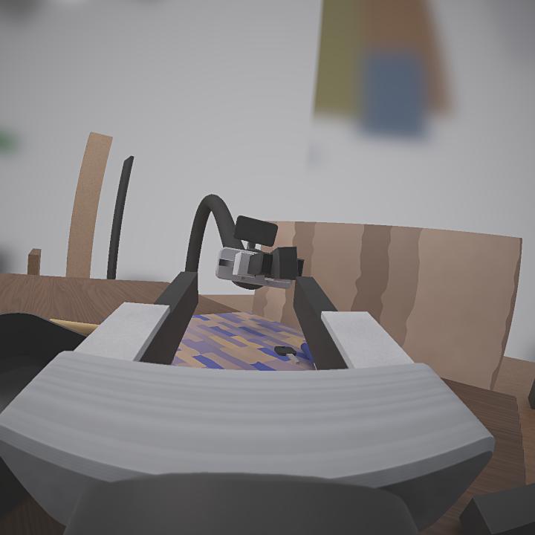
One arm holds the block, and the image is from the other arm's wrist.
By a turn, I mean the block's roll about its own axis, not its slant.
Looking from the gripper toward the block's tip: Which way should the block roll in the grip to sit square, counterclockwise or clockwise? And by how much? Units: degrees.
counterclockwise, 12.0 degrees
